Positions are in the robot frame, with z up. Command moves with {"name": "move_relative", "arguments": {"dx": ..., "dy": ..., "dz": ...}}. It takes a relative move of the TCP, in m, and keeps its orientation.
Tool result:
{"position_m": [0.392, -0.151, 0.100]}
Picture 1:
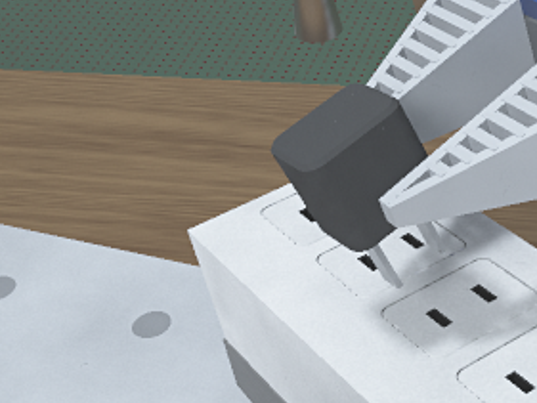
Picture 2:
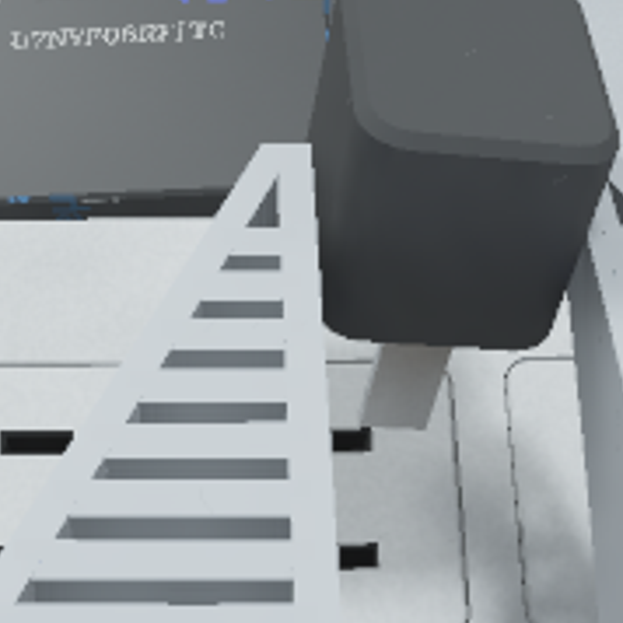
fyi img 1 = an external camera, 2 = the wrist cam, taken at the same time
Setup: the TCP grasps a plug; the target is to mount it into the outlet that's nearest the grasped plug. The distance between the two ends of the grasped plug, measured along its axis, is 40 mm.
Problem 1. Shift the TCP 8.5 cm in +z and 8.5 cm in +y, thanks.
{"name": "move_relative", "arguments": {"dx": 0.000, "dy": 0.085, "dz": 0.085}}
